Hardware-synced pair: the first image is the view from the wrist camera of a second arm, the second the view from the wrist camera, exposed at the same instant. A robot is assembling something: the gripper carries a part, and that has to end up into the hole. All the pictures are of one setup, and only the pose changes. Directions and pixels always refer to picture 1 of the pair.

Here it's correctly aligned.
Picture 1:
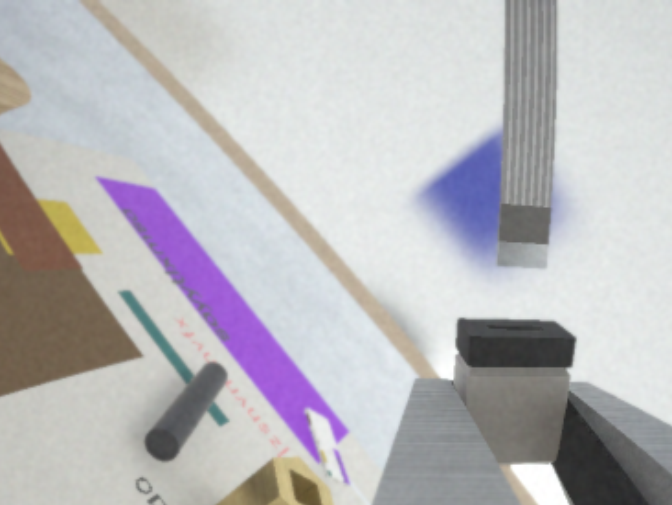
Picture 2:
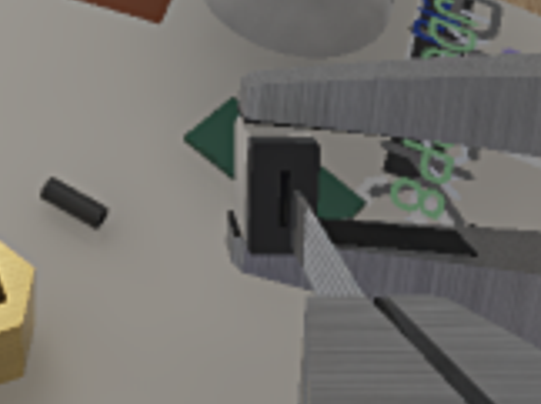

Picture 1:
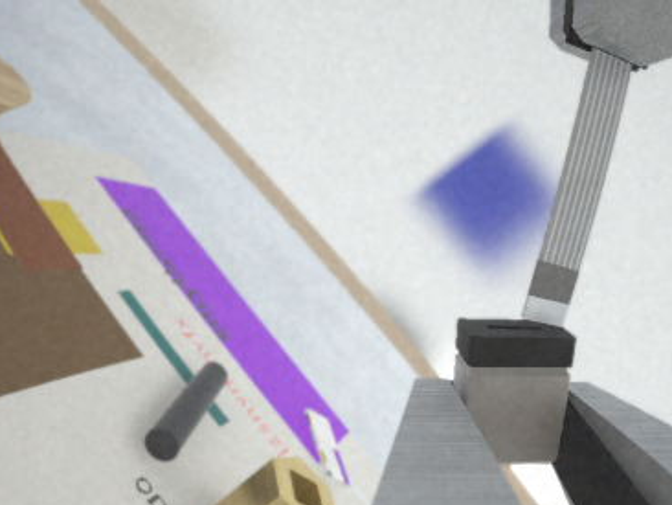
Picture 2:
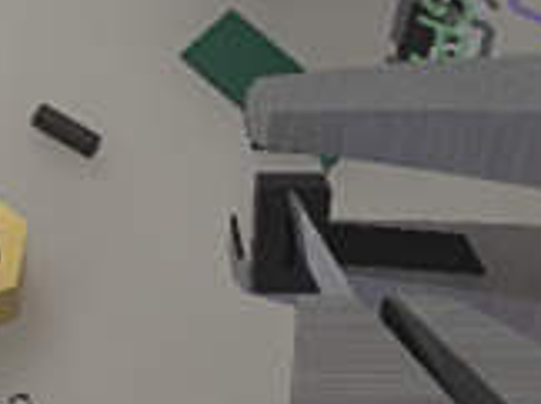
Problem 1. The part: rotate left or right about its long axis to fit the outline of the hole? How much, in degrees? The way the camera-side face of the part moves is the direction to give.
left, 12°
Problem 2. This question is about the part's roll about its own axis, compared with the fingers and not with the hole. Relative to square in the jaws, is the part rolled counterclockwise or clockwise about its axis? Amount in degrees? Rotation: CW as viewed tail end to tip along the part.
counterclockwise, 12°
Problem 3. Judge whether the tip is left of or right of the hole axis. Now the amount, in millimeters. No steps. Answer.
right, 4.2 mm
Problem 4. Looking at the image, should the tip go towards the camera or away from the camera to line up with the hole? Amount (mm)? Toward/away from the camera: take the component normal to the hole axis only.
towards, 1.7 mm

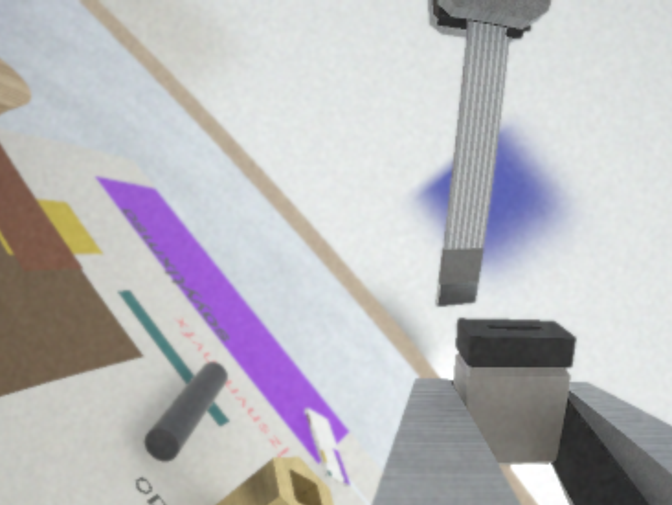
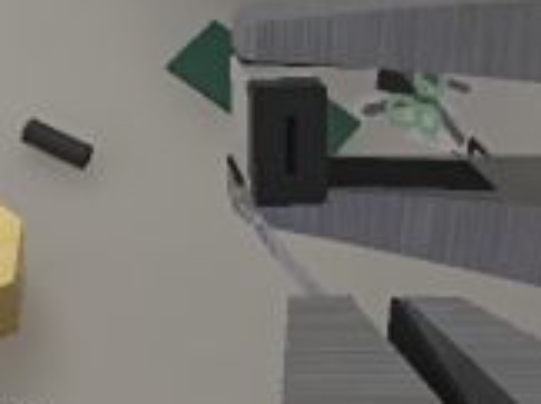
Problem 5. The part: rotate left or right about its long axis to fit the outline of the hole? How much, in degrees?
left, 27°
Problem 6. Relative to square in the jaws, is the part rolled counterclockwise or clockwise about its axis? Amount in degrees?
counterclockwise, 31°
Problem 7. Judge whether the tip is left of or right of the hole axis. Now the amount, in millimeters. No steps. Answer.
left, 10.4 mm
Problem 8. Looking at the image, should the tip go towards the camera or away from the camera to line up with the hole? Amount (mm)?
towards, 4.0 mm

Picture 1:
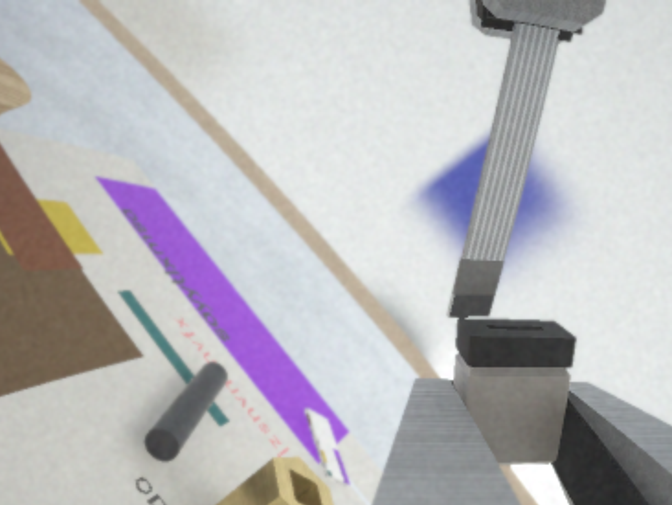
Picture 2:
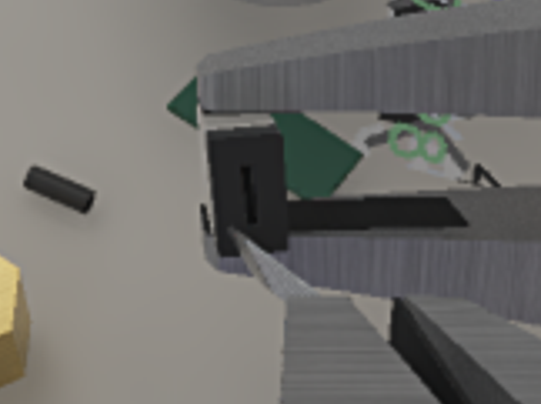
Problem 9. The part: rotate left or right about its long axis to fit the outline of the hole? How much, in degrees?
left, 23°
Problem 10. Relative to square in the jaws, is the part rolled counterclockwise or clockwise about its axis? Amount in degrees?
counterclockwise, 30°
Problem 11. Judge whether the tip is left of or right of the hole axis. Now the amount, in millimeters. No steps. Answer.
left, 8.0 mm

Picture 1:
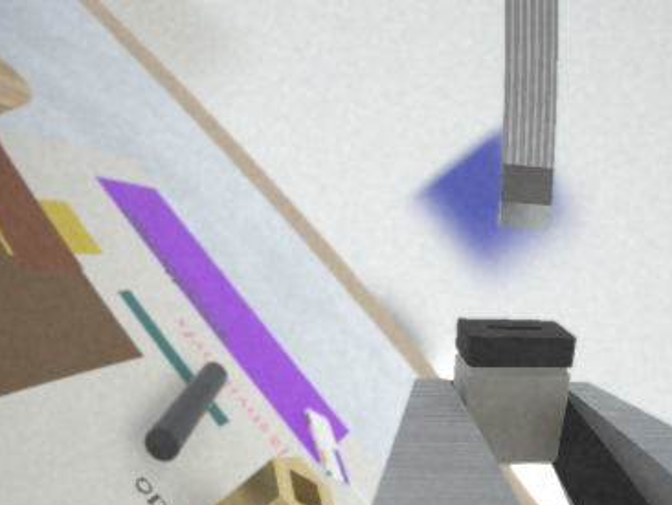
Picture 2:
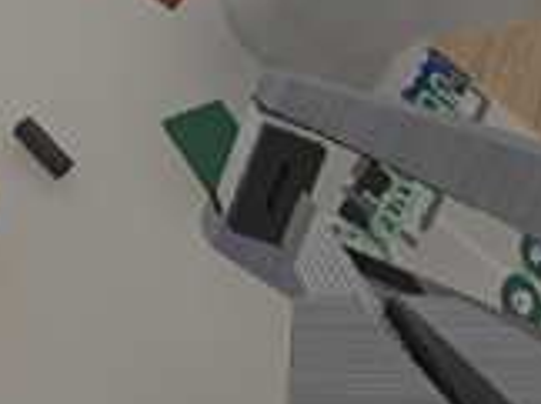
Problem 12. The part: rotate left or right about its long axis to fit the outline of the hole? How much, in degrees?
0°
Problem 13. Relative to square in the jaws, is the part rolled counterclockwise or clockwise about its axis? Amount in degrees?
clockwise, 19°
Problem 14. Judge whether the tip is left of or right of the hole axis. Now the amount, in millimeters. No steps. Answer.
0.0 mm
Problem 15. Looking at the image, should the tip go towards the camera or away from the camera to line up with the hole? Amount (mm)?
0.0 mm

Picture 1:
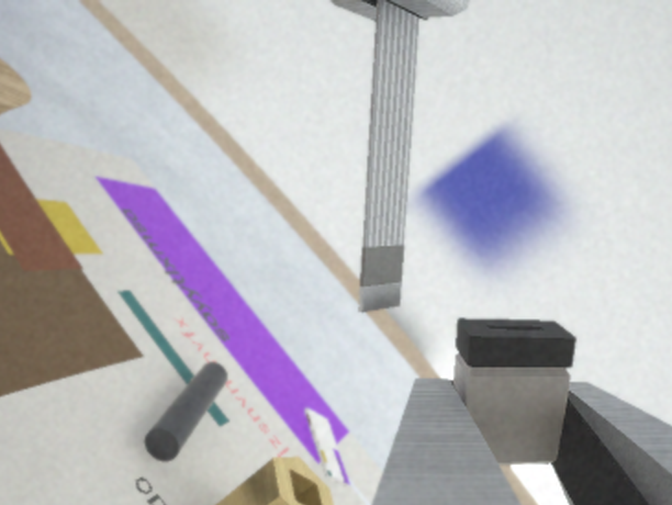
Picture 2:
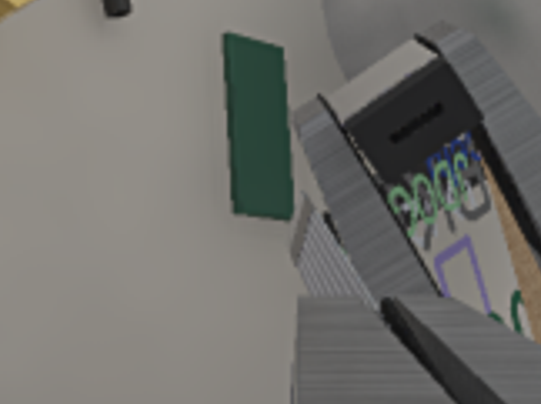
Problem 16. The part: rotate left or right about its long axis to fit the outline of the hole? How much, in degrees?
left, 40°
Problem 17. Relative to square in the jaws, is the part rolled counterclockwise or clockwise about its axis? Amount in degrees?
clockwise, 12°
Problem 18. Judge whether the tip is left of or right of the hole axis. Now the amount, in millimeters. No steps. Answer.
left, 22.0 mm
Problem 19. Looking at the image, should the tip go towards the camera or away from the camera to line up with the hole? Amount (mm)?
away, 5.0 mm
